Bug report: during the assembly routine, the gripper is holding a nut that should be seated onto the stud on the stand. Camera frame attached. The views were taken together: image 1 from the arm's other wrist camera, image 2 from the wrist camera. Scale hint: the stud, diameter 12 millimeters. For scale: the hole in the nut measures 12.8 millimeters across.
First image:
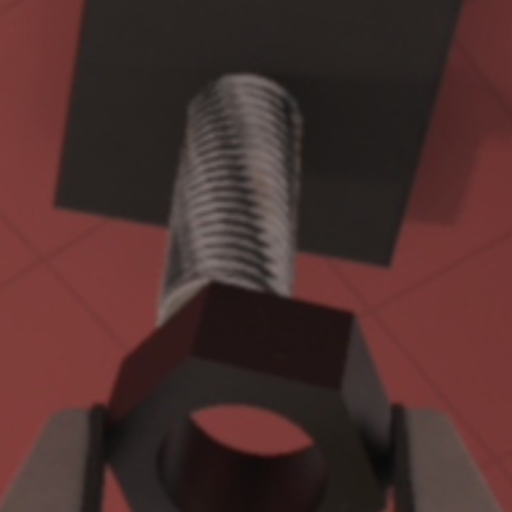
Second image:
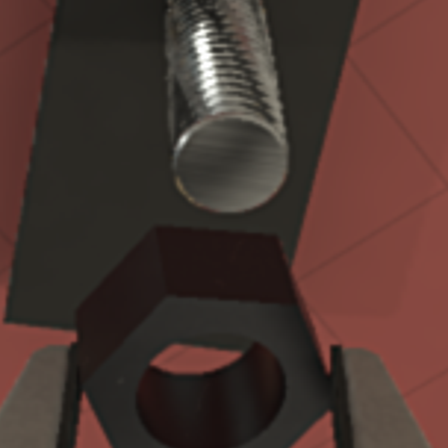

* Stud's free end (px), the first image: (222, 333)
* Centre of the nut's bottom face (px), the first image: (260, 390)
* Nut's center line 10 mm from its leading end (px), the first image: (241, 471)
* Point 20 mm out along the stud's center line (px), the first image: (206, 484)
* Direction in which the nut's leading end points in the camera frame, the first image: [0.14, -0.55, 0.82]
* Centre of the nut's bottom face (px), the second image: (196, 316)
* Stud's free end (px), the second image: (231, 165)
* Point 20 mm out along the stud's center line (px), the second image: (244, 292)
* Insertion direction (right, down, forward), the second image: [-0.05, -0.38, 0.92]
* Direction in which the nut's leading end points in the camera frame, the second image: [-0.14, -0.38, 0.91]
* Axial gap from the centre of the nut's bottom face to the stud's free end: 16 mm
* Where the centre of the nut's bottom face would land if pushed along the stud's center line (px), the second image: (190, 217)
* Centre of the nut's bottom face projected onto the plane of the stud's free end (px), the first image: (268, 277)
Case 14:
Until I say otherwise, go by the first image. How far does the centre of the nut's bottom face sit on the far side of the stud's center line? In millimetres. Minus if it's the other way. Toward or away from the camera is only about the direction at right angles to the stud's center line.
-6
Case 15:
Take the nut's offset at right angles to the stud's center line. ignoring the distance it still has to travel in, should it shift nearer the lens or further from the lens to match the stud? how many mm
further from the lens, 6 mm
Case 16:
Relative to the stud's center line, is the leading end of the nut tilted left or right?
Right
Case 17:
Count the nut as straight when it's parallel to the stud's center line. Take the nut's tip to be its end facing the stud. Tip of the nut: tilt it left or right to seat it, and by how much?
Left by 5°
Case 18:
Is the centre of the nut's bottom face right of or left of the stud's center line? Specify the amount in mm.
Right, 4 mm
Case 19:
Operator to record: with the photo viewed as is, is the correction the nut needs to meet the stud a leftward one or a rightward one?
Leftward
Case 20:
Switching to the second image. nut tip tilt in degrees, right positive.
-5
